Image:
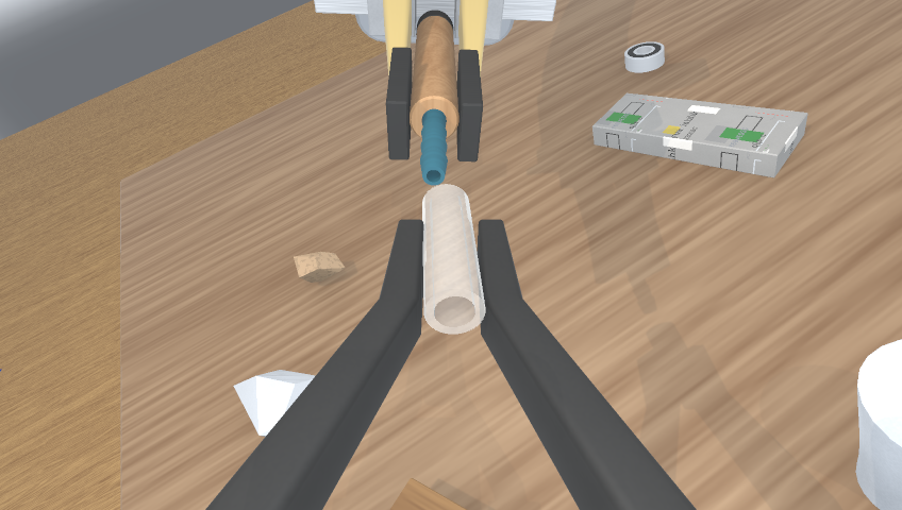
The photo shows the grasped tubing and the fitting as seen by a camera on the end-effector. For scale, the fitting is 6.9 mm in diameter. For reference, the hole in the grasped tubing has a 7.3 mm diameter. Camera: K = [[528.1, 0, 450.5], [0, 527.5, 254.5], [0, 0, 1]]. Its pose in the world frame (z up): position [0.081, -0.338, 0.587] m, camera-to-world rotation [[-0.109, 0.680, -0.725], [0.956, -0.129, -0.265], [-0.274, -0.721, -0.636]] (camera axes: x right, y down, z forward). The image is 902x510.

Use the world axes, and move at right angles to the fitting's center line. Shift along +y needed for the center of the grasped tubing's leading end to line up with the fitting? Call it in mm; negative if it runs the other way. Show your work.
Move right ≈ -2.8 mm, along [-0.13, 0.95, -0.28]
Move to the far side ≈ -2.1 mm, along [0.04, -0.28, -0.96]
y: -2.8 × 0.95 + -2.1 × -0.28 = -2.1 mm
Final answer: -2.1
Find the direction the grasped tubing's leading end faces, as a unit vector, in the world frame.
[-0.98, -0.18, -0.06]
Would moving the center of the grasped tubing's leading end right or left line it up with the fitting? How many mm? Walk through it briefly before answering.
Leading end at (445, 204), fitting at (433, 176)
Gap along the axis ≈ 8.5 mm
Pushed straight on, it lands at (445, 183)
Its miss has a component of 11.5 px right
Scale that way ≈ 4.18 px/mm
Offset = 11.5 / 4.18 = 2.8 mm
Final answer: left, 2.8 mm
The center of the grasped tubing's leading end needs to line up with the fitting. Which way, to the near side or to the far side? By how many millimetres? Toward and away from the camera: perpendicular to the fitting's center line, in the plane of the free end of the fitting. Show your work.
Leading end at (445, 204), fitting at (433, 176)
Gap along the axis ≈ 8.5 mm
Pushed straight on, it lands at (445, 183)
Its miss has a component of 7.5 px to the far side
Scale that way ≈ 3.55 px/mm
Offset = 7.5 / 3.55 = 2.1 mm
Final answer: near side, 2.1 mm
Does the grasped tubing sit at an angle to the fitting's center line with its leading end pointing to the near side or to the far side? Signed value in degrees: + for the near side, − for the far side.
-4
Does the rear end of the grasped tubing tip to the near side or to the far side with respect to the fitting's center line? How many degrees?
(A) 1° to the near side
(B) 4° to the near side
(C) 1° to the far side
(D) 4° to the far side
B
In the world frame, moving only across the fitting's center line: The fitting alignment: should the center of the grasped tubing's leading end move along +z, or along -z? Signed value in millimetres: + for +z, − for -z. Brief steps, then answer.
Move right ≈ -2.8 mm, along [-0.13, 0.95, -0.28]
Move to the far side ≈ -2.1 mm, along [0.04, -0.28, -0.96]
z: -2.8 × -0.28 + -2.1 × -0.96 = 2.8 mm
Final answer: 2.8
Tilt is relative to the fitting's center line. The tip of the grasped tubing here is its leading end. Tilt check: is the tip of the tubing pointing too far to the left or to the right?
left
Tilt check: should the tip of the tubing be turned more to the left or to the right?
right
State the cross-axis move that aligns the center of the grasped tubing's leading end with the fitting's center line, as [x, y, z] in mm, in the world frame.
[0.3, -2.0, 2.8]
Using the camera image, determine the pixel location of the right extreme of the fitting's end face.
(444, 176)
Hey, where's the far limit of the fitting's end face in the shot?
(433, 185)
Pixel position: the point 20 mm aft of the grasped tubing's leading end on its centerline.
(450, 256)
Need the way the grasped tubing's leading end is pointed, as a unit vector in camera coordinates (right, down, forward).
[-0.05, -0.60, 0.80]
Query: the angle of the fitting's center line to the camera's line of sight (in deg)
32°
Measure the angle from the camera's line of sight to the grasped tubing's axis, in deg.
31°
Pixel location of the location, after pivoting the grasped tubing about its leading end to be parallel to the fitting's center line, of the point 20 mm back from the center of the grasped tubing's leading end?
(446, 262)
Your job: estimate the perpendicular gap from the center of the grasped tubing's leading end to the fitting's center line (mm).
3.5 mm
